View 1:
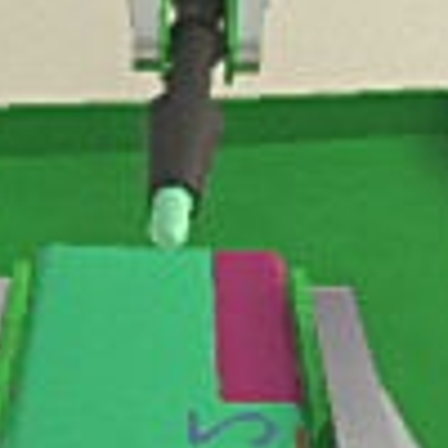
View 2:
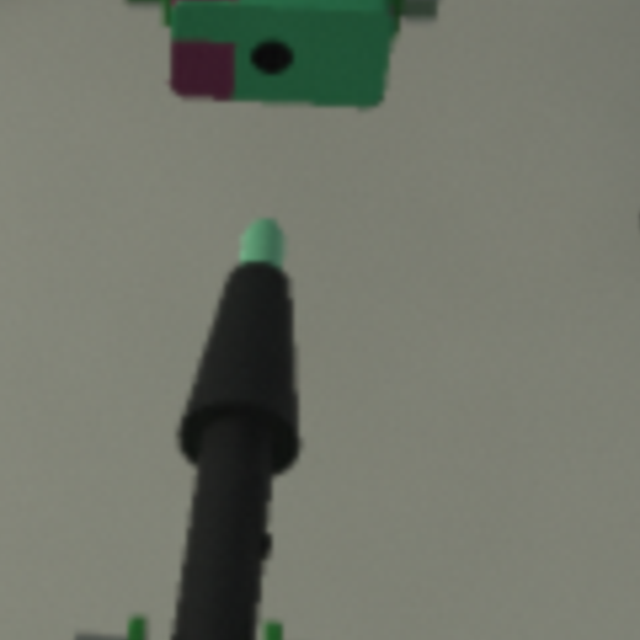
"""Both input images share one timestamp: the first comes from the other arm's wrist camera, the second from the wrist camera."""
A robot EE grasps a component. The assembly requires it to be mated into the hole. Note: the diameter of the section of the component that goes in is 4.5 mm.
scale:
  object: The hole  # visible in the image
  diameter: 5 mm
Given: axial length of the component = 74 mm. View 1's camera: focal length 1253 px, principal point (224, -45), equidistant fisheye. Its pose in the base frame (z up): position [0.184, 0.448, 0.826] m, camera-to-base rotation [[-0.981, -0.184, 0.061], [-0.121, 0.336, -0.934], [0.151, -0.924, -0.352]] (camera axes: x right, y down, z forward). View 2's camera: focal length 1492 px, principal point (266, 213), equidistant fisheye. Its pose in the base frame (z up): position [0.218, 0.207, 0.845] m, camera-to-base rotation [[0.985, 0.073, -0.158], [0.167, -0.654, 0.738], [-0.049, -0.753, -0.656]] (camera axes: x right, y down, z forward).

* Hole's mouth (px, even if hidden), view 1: (166, 309)
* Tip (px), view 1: (167, 241)
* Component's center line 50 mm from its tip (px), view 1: (192, 60)
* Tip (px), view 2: (266, 226)
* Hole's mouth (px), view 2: (272, 57)
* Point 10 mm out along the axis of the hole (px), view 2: (270, 115)
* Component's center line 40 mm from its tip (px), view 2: (227, 531)
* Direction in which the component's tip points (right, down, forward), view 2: [0.08, -0.65, 0.76]
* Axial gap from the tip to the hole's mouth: 22 mm
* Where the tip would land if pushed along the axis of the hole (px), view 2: (269, 88)
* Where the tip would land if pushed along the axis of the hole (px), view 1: (165, 346)
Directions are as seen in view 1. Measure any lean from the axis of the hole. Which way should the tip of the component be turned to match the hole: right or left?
Right
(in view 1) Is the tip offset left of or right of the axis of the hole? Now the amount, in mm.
0 mm
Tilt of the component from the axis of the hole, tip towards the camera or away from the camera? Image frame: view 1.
Away
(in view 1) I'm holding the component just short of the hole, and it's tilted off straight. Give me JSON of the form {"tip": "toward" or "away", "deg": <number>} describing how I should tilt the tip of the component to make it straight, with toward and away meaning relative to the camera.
{"tip": "toward", "deg": 4}
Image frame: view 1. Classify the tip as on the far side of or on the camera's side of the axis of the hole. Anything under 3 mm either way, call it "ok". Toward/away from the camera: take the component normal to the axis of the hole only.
Far side
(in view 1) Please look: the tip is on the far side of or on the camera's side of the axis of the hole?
Far side
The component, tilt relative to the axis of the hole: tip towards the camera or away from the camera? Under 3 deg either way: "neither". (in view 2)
Away
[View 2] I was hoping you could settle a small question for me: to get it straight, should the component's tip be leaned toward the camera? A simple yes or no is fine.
Yes
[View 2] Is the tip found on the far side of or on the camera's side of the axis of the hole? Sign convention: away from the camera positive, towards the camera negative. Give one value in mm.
5
